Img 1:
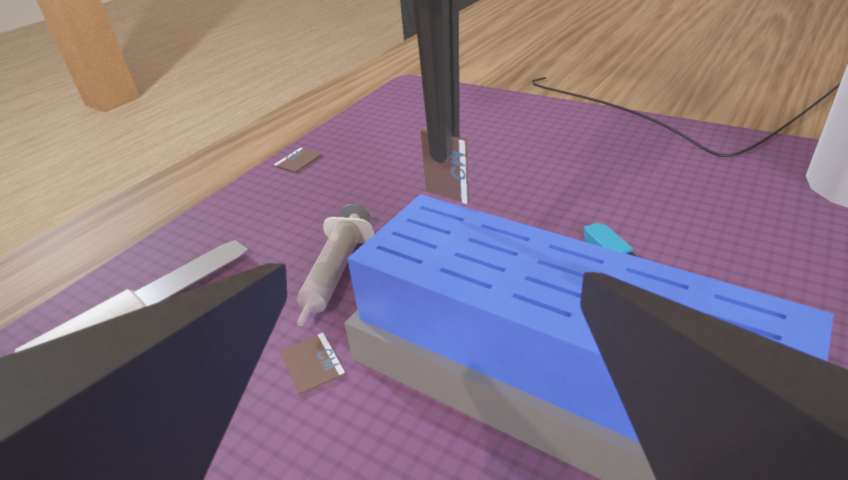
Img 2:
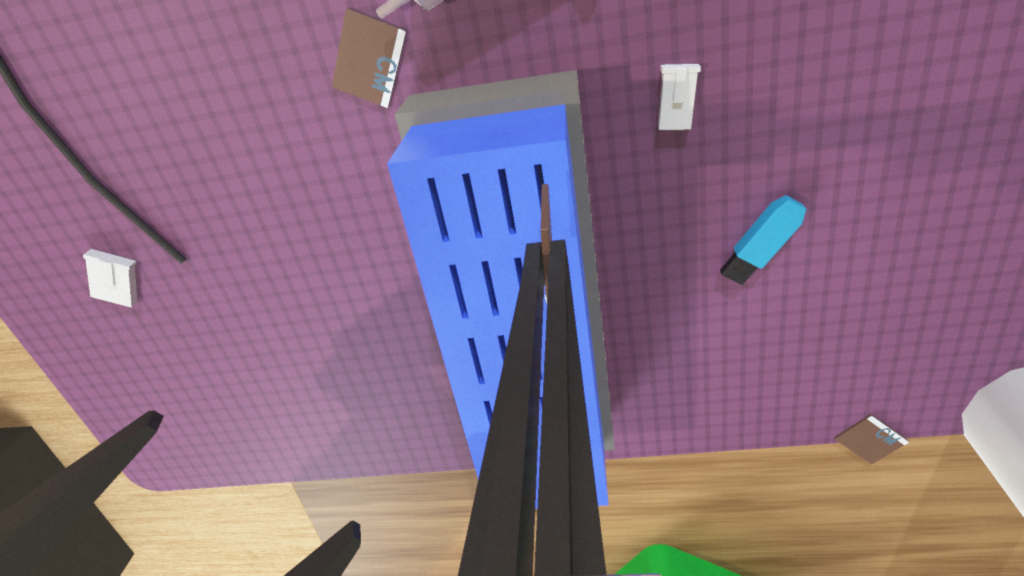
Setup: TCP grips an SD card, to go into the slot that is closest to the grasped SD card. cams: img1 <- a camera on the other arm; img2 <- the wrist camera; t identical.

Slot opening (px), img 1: (441, 213)
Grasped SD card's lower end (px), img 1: (447, 196)
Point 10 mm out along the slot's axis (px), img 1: (440, 196)
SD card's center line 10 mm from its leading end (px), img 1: (446, 178)
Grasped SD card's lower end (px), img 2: (547, 218)
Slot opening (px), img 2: (542, 198)
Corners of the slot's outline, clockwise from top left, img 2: (533, 164), (541, 163), (551, 230), (543, 231)
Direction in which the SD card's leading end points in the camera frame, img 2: [0.05, -0.53, 0.85]
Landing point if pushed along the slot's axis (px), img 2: (548, 205)
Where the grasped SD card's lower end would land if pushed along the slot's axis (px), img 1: (448, 213)

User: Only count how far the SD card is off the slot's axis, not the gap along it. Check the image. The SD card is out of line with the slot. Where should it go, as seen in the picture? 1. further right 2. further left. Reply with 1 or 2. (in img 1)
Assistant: 2

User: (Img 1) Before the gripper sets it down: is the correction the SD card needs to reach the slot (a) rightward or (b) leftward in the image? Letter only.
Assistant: b

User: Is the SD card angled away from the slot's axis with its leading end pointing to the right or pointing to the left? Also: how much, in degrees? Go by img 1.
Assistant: 0.3° right

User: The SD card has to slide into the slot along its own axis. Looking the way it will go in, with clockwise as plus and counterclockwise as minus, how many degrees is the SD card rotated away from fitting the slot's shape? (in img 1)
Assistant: +3.9°

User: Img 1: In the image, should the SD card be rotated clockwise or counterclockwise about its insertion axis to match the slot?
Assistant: counterclockwise

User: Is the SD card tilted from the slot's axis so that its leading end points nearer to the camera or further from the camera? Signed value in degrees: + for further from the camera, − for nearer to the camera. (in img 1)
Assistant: -1.5

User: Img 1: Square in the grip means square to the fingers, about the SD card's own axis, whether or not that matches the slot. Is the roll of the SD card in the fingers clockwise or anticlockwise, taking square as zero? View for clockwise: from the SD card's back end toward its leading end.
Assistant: Clockwise

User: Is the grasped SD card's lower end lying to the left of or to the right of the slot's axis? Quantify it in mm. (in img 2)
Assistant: 2.0 mm right

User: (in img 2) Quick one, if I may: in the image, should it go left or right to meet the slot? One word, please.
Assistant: left
